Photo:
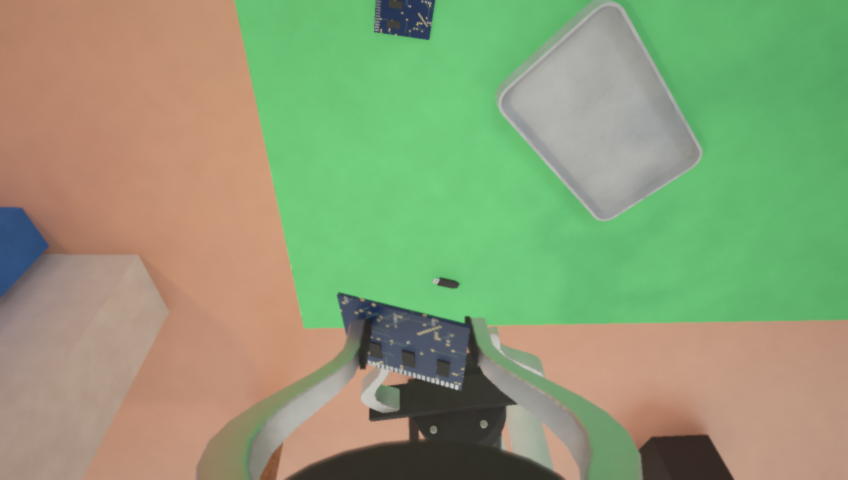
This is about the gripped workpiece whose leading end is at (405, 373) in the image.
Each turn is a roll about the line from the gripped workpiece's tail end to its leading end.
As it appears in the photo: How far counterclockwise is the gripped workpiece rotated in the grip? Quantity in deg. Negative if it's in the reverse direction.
-18

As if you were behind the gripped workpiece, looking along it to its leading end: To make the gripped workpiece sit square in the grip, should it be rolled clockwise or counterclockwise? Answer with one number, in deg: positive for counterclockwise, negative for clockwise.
18

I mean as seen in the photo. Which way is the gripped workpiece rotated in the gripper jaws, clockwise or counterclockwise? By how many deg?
18 degrees clockwise

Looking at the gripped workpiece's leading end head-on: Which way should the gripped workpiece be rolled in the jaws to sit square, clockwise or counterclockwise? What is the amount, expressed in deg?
18 degrees clockwise
